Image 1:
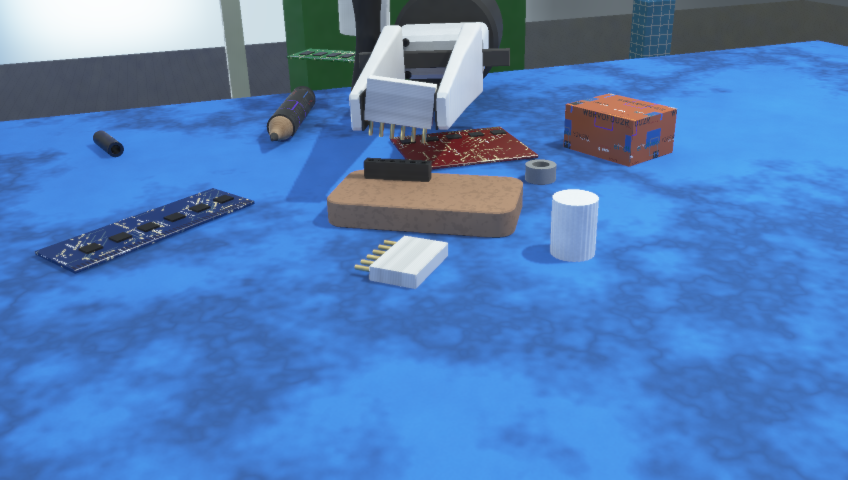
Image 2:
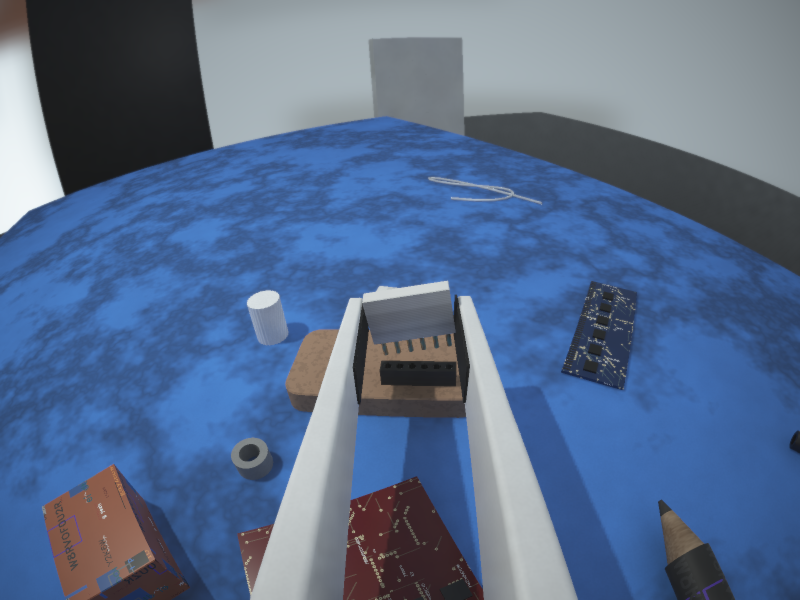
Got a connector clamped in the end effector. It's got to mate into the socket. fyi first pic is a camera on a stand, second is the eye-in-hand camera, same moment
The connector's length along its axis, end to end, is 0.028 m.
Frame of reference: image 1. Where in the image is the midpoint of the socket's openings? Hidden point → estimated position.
(397, 161)

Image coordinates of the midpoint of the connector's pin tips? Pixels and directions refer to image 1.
(396, 138)

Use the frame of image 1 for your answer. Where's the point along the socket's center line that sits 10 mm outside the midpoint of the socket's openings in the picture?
(396, 140)

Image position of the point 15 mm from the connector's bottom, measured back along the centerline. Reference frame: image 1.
(399, 107)

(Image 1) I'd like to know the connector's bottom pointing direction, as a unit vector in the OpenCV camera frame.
[-0.10, 0.90, 0.42]

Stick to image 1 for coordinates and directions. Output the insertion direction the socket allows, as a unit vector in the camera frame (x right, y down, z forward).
[0.02, 0.91, 0.41]

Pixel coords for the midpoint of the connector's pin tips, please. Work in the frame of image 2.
(417, 349)

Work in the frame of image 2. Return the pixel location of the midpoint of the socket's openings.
(418, 366)

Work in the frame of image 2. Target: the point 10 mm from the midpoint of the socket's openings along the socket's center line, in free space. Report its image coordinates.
(417, 347)

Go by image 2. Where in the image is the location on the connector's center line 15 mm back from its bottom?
(411, 319)

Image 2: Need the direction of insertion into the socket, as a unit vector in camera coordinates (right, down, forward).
[0.06, 0.84, 0.55]

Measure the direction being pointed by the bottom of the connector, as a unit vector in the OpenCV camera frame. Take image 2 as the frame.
[0.19, 0.82, 0.54]

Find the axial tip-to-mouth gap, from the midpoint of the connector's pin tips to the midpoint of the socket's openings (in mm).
10

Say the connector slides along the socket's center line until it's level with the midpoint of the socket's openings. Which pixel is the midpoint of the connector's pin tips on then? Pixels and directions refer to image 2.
(418, 368)

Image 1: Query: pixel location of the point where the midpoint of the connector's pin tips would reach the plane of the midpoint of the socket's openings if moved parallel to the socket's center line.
(397, 160)

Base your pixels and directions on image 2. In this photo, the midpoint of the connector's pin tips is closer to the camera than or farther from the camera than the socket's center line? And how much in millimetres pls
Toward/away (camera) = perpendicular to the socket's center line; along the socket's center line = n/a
2 mm closer

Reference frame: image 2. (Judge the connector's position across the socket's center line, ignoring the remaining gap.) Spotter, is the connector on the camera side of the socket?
Yes

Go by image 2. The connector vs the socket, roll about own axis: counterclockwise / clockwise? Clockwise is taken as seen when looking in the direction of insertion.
Counterclockwise

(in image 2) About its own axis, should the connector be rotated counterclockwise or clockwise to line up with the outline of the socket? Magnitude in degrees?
5° clockwise

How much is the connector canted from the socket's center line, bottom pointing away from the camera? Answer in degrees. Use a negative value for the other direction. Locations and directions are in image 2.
0
